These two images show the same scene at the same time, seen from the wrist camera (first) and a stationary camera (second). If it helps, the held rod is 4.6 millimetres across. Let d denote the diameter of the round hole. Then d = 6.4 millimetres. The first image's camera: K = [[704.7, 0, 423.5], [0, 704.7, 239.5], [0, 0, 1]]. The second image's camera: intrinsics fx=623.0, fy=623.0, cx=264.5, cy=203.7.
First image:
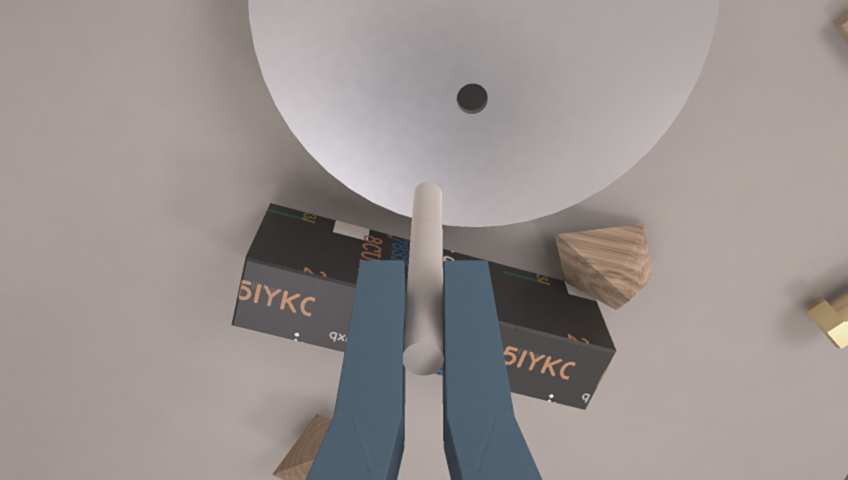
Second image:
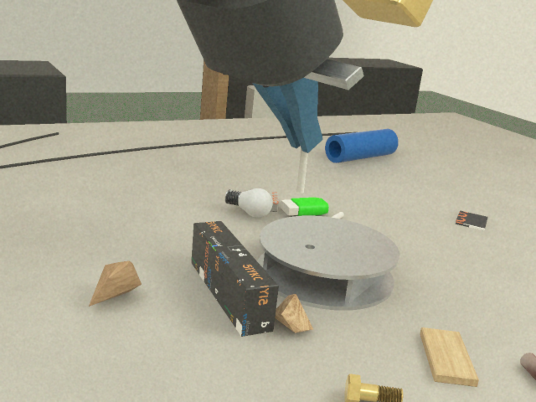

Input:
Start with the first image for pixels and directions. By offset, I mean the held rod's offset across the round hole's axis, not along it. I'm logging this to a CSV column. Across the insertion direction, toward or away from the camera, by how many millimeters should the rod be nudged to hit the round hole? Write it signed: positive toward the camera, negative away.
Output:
5
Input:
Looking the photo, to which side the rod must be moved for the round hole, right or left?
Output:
Right
